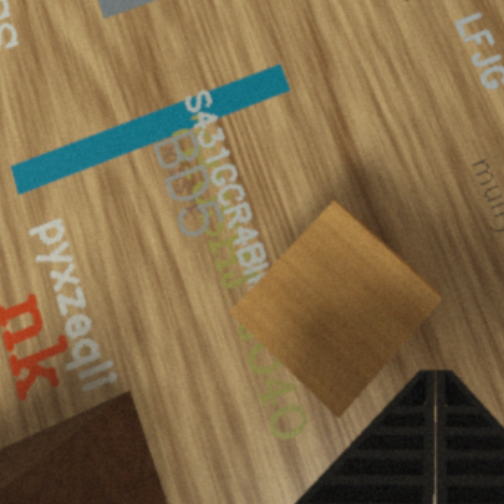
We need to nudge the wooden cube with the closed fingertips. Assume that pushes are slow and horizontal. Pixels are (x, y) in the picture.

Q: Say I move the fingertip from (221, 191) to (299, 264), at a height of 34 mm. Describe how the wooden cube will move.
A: It slides along with almost no turn.
